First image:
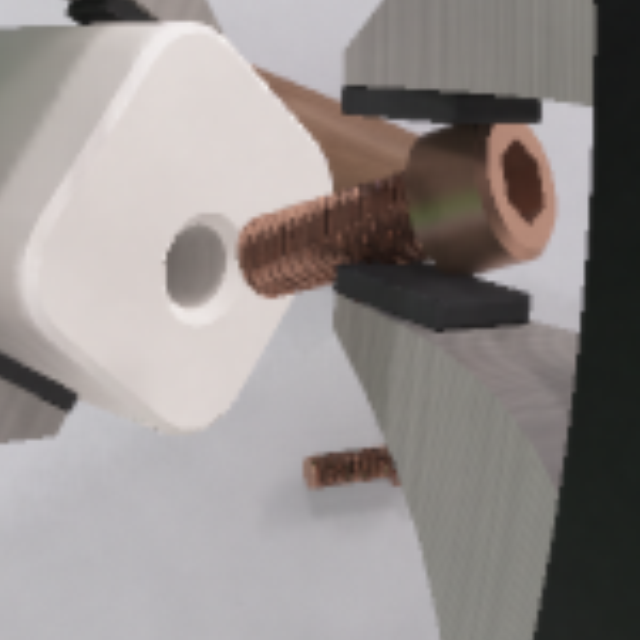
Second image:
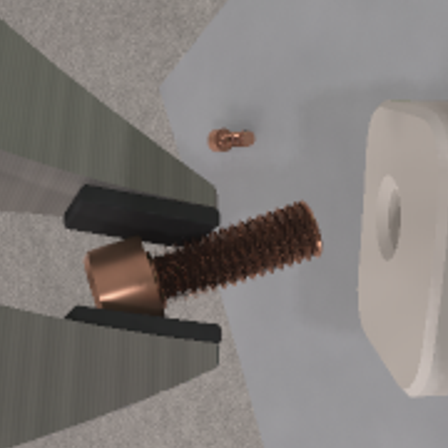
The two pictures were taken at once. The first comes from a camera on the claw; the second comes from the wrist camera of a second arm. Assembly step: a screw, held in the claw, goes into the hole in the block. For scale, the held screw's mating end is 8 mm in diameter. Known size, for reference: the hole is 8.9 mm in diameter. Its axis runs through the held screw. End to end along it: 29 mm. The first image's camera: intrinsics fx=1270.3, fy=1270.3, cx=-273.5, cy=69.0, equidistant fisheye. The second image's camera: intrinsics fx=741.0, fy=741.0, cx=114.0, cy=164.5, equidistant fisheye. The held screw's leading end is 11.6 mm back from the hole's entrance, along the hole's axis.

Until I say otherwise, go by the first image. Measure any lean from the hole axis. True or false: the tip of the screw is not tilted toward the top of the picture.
True
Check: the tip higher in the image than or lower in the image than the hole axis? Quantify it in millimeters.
higher, 2.2 mm
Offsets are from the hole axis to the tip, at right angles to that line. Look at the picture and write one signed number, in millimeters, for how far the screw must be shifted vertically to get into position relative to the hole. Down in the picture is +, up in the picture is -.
+2.2 mm
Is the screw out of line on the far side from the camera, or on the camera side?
On the camera side, 3.8 mm.
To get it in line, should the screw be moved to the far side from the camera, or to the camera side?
To the far side from the camera, 3.8 mm.
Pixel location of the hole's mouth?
(204, 269)
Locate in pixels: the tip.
(263, 258)
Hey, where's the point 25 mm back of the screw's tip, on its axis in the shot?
(481, 194)
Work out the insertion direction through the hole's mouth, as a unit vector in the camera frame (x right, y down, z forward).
[-0.36, -0.01, 0.93]
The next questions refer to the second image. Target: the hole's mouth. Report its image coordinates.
(387, 218)
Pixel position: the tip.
(311, 227)
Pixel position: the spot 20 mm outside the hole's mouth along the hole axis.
(244, 217)
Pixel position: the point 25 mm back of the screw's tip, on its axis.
(127, 289)
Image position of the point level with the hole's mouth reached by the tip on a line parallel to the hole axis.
(396, 227)
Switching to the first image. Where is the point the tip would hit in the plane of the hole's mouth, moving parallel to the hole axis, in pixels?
(183, 243)
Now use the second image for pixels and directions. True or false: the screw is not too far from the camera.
True
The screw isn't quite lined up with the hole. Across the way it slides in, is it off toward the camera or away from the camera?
toward
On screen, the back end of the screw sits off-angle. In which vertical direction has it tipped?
Down
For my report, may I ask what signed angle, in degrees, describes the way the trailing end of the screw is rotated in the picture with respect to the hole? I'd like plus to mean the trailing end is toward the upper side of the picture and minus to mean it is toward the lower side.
-18.7°
